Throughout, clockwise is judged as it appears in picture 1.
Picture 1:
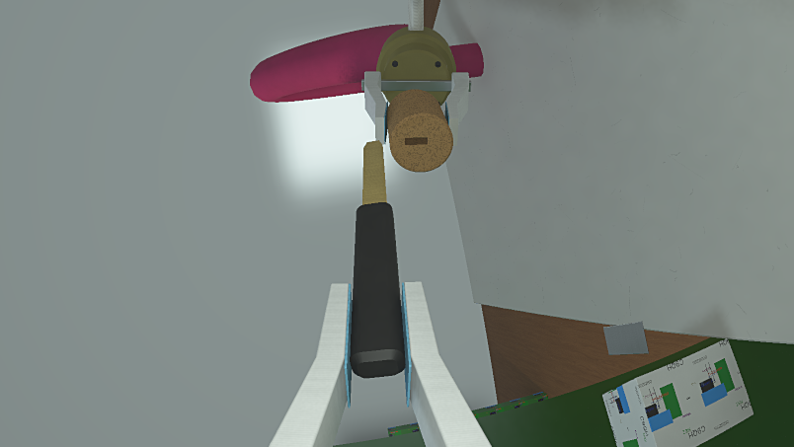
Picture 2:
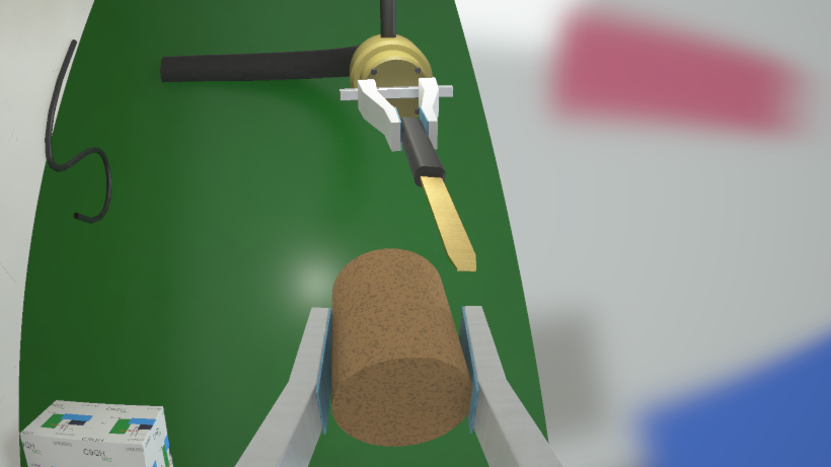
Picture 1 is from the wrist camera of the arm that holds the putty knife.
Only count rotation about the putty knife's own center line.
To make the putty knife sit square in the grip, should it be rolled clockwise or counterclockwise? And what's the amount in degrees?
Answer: 8° clockwise

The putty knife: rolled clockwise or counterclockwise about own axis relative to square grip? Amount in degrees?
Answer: 8° counterclockwise
